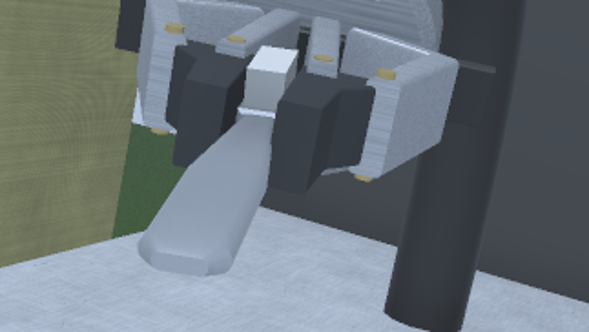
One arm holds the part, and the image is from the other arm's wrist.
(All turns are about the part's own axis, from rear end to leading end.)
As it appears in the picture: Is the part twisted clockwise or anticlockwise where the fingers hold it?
Anticlockwise

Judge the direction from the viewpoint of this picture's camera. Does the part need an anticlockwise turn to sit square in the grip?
No

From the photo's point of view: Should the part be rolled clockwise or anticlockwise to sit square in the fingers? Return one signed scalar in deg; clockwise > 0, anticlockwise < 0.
4
